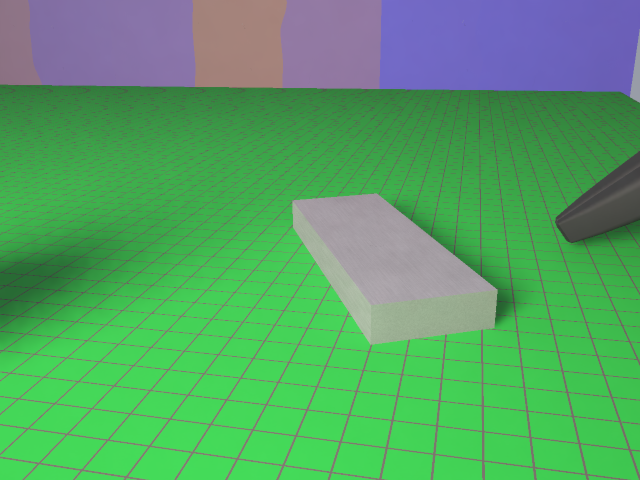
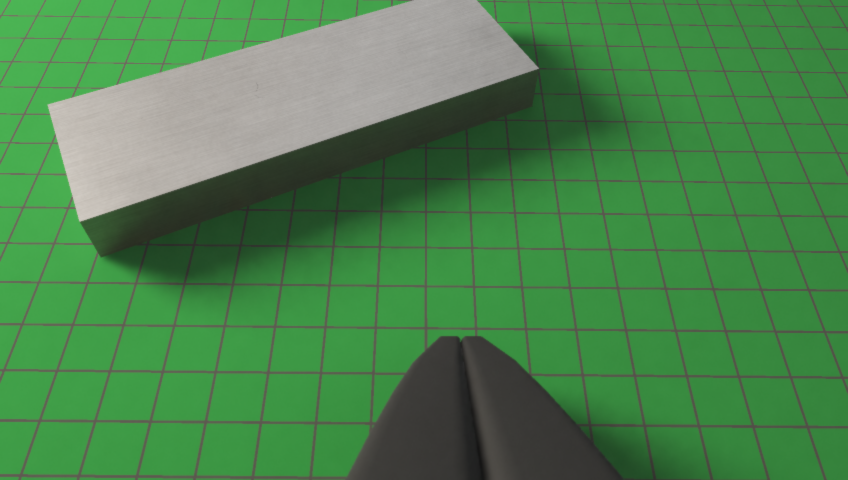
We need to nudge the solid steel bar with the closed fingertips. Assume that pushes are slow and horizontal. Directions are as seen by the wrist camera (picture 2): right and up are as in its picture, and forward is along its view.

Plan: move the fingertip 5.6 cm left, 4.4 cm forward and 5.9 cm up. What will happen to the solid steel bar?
It slides, and turns clockwise by about 25° (seen from above).
